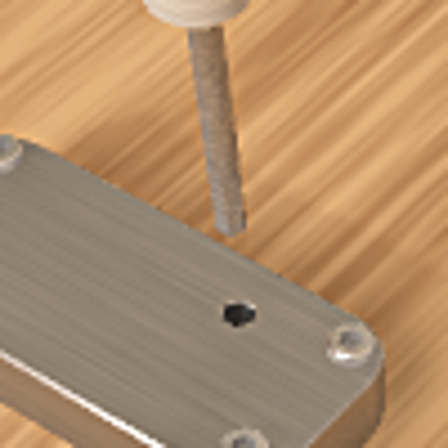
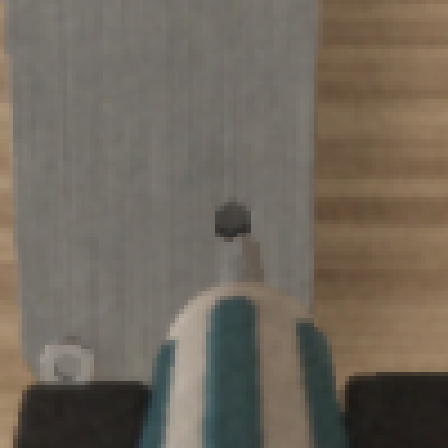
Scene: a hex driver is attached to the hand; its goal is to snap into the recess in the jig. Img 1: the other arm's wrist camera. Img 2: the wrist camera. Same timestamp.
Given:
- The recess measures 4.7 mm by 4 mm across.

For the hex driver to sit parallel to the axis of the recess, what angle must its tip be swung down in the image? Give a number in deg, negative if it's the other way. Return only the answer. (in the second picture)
0.0

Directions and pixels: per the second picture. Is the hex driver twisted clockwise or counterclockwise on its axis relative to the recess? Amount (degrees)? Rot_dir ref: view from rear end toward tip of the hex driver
Unclear from this view: somewhere between 18.0 deg clockwise and 10.0 deg counterclockwise. A closer look or another angle would help.

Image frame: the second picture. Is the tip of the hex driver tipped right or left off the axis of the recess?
right

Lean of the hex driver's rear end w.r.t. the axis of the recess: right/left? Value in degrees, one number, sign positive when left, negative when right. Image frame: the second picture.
3.3
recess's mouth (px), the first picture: [238, 313]
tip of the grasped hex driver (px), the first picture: [231, 226]
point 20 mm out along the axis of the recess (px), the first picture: [229, 199]
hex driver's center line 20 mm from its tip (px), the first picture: [215, 107]
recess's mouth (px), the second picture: [233, 221]
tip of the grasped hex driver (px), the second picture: [242, 253]
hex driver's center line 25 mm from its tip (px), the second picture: [243, 318]
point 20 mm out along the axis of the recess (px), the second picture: [244, 264]
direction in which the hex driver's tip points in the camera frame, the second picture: [0.00, -0.36, 0.93]
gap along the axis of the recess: 15.5 mm
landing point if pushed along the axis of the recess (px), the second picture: [233, 221]
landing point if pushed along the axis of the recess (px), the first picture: [238, 312]
